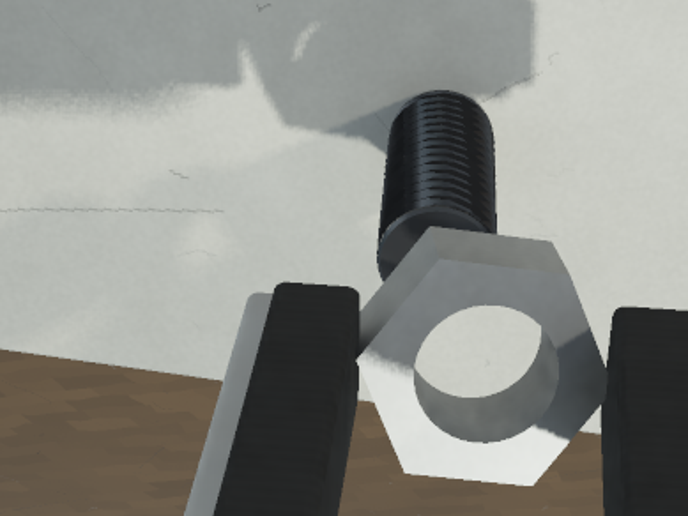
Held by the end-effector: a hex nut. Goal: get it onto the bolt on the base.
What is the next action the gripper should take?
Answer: Tilt the hex nut's tail end 6 degrees left and 12 degrees away from the camera, pivoting on its leading end. Move the hex nut 3.5 mm left and 2.4 mm toward the camera. Then guide it straight on.

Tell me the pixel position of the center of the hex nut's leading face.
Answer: (473, 333)

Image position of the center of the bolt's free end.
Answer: (437, 262)

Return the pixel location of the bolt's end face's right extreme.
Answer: (497, 263)

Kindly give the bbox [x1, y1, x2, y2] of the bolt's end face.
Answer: [376, 208, 497, 314]

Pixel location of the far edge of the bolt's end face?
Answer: (436, 314)

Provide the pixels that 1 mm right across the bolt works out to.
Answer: 10.5

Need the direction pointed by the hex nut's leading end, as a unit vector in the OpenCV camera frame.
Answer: [-0.11, -0.22, 0.97]

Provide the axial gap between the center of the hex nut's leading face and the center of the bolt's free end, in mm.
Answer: 8.9 mm

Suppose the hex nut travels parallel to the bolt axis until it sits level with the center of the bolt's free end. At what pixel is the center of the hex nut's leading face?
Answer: (473, 284)

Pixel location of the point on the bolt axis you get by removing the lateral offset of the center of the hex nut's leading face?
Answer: (435, 310)

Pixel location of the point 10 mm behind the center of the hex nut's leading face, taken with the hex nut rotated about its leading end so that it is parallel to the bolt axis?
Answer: (474, 396)
